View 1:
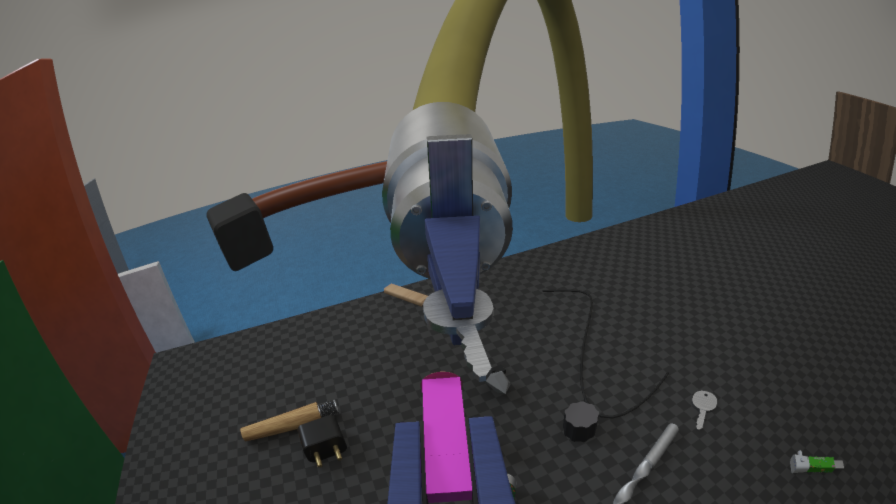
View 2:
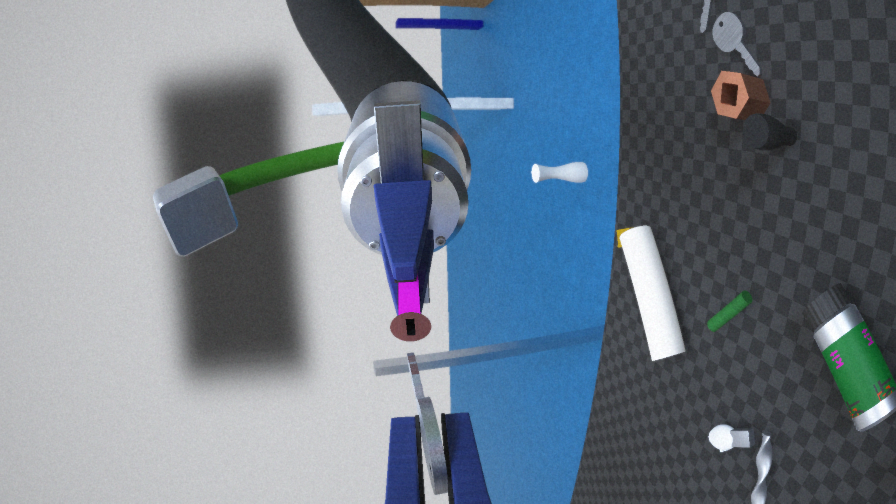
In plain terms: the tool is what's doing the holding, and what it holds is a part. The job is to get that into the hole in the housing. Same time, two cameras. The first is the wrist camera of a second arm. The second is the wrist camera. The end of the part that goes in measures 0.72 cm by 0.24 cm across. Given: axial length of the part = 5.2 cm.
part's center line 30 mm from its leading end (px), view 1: (462, 322)
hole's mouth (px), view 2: (410, 327)
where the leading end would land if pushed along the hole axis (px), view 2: (410, 354)
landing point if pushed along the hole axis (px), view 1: (482, 379)
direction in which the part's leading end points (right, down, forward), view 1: [0.17, 0.46, -0.87]
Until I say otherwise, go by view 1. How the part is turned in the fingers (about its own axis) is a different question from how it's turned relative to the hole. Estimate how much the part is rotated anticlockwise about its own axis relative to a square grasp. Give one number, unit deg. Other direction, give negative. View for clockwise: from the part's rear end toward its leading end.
0
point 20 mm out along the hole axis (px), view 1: (438, 339)
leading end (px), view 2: (410, 355)
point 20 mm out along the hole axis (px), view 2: (412, 376)
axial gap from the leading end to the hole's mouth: 0.4 mm
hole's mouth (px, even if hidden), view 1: (441, 385)
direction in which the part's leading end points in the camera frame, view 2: [-0.20, -0.47, 0.86]
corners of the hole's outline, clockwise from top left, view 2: (405, 319), (414, 318), (415, 335), (407, 335)
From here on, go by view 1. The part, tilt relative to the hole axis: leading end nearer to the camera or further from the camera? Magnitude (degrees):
nearer, 7°
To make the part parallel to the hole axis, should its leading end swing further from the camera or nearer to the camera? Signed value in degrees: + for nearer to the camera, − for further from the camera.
-7
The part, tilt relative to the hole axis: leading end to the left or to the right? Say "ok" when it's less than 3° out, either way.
right
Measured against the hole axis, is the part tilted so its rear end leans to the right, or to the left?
left
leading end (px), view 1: (482, 378)
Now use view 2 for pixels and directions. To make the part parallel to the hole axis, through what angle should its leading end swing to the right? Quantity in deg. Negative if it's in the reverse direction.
7
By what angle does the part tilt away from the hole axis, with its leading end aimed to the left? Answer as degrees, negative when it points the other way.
7
